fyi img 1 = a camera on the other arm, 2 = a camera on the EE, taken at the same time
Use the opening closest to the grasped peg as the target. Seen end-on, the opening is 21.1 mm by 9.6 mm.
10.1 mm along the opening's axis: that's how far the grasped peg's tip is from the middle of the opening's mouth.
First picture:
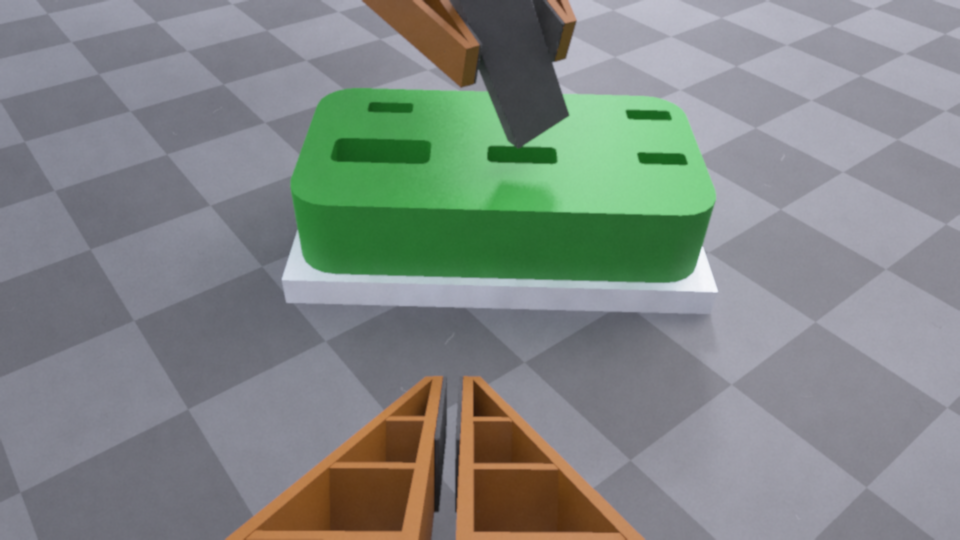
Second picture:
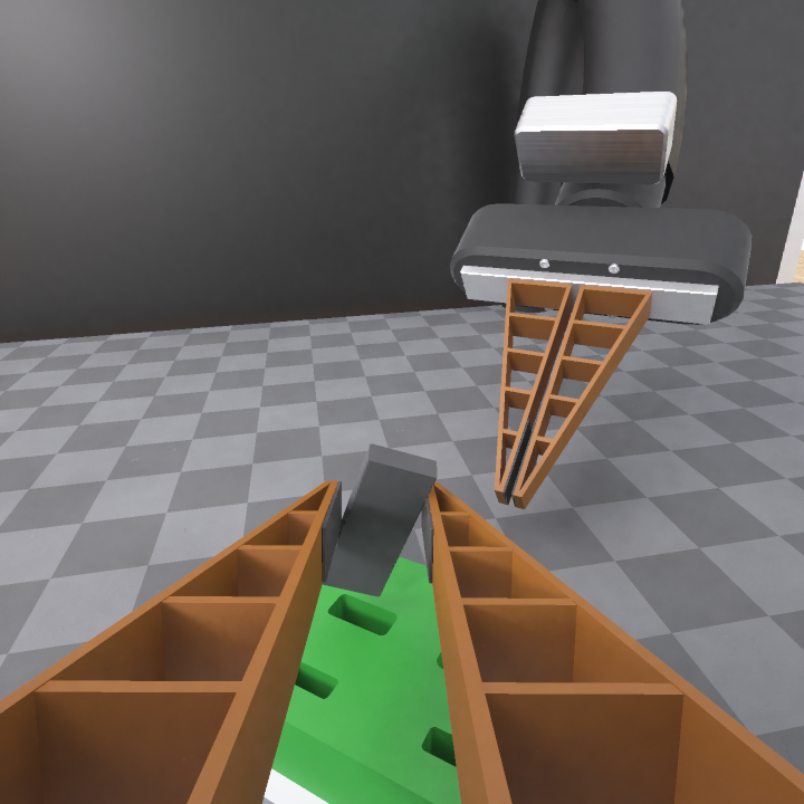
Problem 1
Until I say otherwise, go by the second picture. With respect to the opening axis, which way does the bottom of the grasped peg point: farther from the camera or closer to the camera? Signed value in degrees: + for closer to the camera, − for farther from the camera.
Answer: -12
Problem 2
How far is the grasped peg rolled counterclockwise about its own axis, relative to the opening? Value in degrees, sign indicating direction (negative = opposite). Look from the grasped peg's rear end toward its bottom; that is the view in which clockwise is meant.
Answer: 29
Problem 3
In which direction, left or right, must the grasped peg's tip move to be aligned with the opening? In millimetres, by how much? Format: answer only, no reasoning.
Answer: 2 mm right
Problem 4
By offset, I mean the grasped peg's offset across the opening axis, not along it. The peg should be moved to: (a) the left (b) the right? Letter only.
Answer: b
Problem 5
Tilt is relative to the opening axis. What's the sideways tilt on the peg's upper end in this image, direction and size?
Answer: Right, 18°
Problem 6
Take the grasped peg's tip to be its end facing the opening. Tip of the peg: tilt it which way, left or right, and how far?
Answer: 18° to the right
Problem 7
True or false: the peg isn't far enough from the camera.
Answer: False
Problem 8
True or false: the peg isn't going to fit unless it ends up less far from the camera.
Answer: True
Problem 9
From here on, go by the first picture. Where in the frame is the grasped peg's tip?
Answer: [538, 128]
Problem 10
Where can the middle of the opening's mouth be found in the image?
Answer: [522, 154]
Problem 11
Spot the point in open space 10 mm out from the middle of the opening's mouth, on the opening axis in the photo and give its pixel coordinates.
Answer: [524, 125]
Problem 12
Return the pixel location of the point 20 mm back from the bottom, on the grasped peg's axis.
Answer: [516, 68]
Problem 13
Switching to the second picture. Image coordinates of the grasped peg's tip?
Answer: [351, 581]
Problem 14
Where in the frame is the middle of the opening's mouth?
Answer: [362, 613]
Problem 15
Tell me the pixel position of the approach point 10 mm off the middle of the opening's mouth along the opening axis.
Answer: [360, 588]
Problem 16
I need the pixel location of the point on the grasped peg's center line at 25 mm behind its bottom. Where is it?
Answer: [375, 526]
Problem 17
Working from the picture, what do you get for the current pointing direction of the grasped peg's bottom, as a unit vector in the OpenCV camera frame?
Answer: [-0.31, 0.79, 0.53]
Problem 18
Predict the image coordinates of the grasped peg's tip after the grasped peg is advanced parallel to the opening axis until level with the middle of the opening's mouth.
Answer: [353, 606]
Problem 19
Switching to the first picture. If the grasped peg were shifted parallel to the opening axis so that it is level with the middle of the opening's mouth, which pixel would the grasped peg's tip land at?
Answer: [535, 157]
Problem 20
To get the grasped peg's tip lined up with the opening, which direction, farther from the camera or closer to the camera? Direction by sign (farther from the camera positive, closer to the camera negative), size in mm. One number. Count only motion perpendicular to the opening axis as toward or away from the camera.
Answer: 1
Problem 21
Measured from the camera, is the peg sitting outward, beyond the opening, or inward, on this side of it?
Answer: Inward
